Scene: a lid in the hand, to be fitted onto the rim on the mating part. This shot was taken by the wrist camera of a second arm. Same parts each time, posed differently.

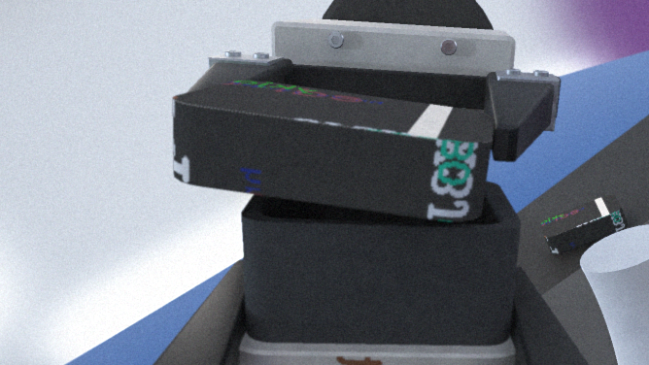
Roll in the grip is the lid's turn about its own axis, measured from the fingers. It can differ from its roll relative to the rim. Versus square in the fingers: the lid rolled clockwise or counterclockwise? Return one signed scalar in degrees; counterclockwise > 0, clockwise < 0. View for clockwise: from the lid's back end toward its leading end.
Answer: -3
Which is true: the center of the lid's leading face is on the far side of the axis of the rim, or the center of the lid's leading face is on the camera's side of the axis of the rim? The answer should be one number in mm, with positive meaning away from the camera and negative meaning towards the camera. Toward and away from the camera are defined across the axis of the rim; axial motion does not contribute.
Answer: -2.1
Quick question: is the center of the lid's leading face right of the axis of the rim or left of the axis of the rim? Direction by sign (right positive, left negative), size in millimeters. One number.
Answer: -8.3
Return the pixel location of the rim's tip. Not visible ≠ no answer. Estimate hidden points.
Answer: (384, 197)
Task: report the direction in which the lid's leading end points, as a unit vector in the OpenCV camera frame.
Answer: [-0.12, 0.93, 0.34]

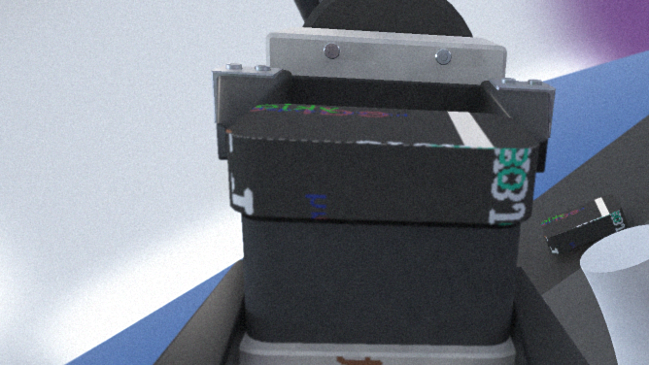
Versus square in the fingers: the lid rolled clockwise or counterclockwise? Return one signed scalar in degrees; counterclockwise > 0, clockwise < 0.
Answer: 0
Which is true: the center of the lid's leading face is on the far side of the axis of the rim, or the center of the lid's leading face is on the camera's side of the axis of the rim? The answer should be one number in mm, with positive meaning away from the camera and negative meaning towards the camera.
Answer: 0.0
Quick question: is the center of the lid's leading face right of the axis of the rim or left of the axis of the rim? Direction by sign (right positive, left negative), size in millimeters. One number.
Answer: 0.0
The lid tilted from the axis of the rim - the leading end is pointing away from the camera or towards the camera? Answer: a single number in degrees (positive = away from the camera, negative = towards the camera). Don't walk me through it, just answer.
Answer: 0
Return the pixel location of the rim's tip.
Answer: (384, 197)
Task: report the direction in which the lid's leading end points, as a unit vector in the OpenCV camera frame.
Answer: [-0.06, 0.94, 0.35]

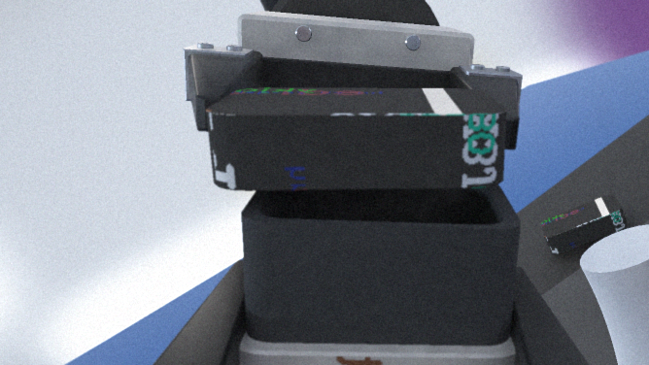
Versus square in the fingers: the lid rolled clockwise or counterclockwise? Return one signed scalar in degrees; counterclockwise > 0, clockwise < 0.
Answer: -2
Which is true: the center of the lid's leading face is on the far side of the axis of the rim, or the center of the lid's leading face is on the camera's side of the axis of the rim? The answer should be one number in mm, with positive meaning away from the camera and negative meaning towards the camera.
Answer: 7.8
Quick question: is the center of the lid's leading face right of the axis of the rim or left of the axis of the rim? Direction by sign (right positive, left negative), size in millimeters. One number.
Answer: -4.6
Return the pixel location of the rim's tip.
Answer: (384, 197)
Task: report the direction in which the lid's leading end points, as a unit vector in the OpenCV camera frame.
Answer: [-0.01, 0.94, 0.35]

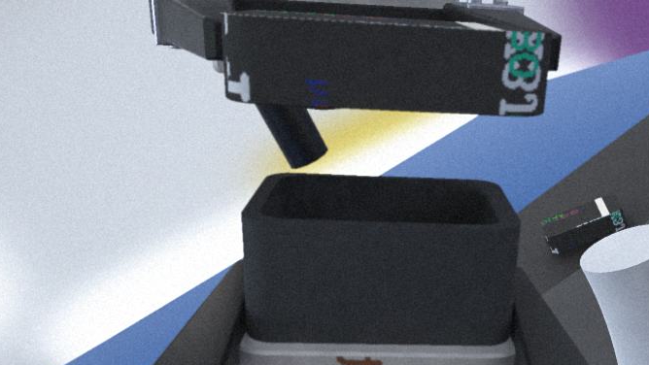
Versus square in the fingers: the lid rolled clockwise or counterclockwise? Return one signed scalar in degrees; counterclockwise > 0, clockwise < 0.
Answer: -11
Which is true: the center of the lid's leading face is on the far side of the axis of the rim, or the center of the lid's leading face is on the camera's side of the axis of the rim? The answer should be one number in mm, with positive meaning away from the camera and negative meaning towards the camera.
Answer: -0.1
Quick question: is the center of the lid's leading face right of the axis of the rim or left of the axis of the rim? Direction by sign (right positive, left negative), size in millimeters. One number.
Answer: 0.2
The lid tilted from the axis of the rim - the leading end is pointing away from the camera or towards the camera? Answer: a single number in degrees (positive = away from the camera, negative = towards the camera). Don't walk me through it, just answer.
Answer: 0
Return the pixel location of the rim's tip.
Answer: (384, 197)
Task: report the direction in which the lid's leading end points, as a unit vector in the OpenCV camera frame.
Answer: [-0.06, 0.94, 0.35]

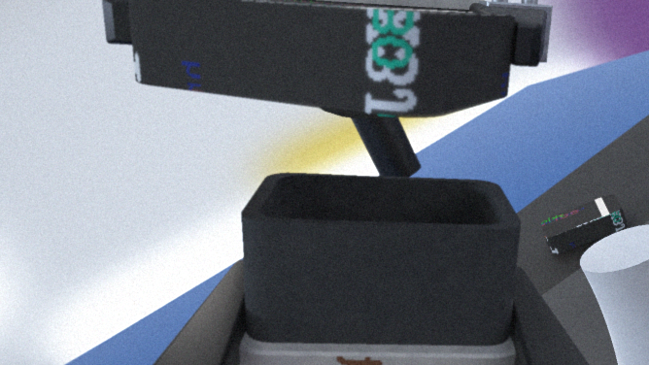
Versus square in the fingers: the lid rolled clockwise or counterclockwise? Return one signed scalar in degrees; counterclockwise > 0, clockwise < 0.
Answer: -28
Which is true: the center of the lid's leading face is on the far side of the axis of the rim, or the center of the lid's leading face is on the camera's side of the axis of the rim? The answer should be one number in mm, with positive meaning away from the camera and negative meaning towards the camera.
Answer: -13.1
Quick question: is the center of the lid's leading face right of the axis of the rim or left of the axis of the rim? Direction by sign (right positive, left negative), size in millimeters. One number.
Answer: -10.6
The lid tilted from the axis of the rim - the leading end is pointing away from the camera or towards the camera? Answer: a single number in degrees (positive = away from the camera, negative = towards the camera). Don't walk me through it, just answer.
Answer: 0
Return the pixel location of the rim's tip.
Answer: (384, 197)
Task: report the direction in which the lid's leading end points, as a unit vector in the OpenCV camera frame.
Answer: [-0.06, 0.94, 0.35]

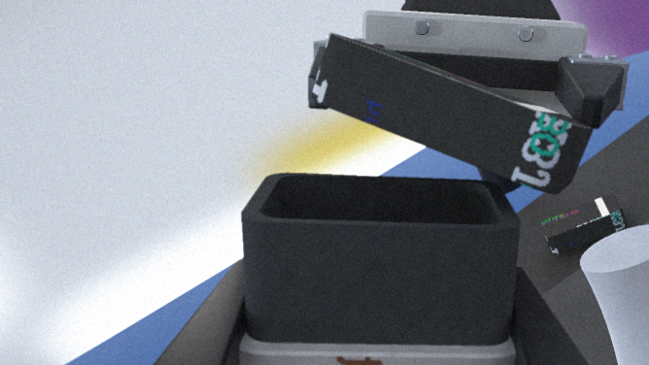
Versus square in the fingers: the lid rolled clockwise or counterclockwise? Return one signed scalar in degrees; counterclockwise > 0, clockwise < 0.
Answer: -12
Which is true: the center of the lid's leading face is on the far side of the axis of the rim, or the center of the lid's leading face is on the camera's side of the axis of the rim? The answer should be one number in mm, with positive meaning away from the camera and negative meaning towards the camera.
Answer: 16.1
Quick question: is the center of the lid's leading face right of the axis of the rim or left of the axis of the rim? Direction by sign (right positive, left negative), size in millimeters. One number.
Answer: 13.5
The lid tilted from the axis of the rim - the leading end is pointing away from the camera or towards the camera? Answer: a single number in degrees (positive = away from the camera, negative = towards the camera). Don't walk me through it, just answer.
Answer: -3
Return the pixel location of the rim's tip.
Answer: (384, 197)
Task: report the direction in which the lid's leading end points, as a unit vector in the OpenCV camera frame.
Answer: [-0.33, 0.90, 0.27]
